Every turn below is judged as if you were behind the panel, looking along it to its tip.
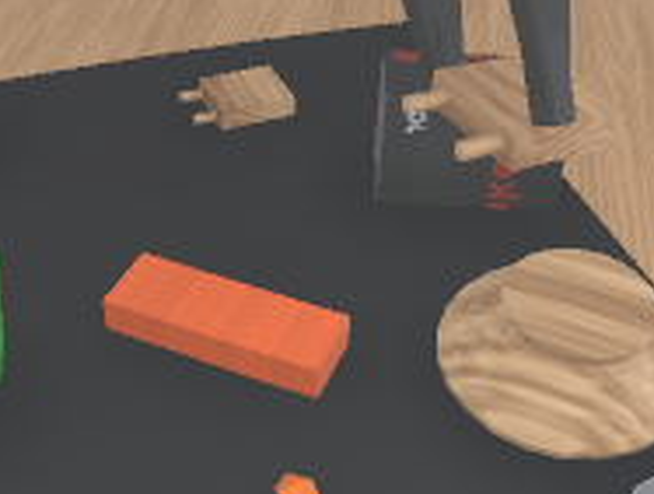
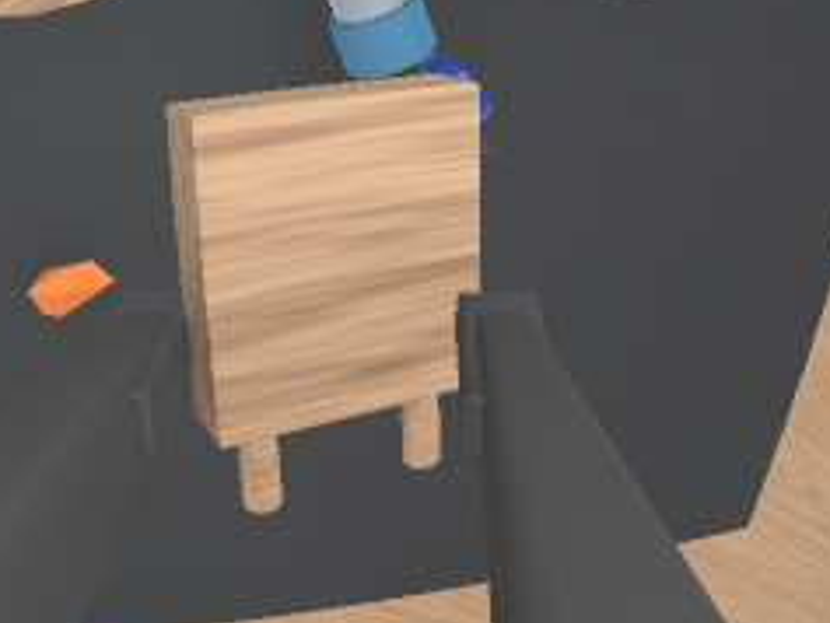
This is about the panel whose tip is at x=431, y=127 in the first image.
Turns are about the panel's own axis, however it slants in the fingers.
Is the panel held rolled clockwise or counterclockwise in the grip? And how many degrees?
29.3 deg counterclockwise

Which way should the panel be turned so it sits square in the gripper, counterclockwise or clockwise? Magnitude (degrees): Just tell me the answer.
29.3 deg clockwise

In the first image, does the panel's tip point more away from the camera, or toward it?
toward
